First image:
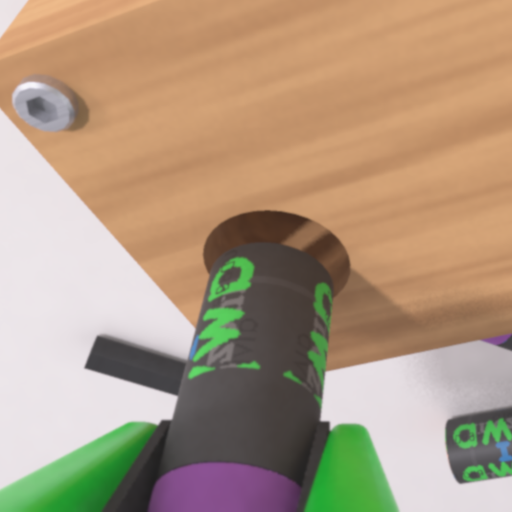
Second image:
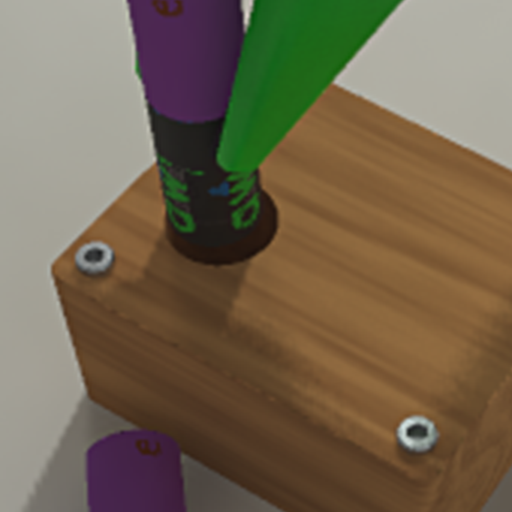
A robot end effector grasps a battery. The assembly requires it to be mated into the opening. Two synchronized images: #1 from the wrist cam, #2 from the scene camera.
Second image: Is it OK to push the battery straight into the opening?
Yes. It's lined up and straight, so slide it straight in.
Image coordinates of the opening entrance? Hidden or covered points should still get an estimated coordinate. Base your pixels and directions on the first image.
[277, 264]
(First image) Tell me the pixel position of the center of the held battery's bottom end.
[272, 283]
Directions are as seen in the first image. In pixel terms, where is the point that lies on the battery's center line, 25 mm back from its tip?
[236, 484]
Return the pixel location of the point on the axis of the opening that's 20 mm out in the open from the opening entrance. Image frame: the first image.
[251, 411]
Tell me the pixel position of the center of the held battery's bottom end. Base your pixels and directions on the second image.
[215, 211]
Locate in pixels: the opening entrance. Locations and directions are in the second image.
[221, 220]
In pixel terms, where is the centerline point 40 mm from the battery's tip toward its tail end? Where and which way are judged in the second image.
[186, 8]
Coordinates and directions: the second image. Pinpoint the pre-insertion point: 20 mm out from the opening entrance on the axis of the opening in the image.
[209, 129]
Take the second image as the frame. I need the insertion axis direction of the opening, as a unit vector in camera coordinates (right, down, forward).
[-0.06, 0.58, 0.82]
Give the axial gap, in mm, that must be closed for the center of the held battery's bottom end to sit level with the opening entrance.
2 mm
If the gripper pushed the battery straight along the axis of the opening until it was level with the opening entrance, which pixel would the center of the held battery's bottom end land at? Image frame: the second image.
[216, 221]
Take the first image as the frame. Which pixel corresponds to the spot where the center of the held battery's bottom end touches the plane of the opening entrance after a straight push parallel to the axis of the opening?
[275, 268]
